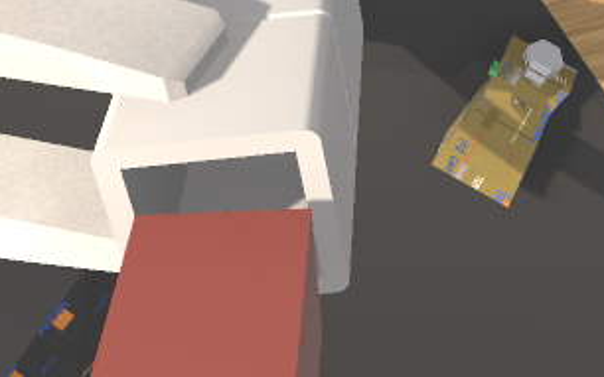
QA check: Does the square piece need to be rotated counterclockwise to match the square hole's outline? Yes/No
Yes
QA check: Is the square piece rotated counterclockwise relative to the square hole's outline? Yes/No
No
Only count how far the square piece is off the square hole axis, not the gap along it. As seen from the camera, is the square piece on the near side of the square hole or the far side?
far
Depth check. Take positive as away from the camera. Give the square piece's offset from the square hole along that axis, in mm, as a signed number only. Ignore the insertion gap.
+3.3
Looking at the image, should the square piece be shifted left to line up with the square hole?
Yes
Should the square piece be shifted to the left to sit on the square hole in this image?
Yes
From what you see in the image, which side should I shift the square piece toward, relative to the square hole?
The left
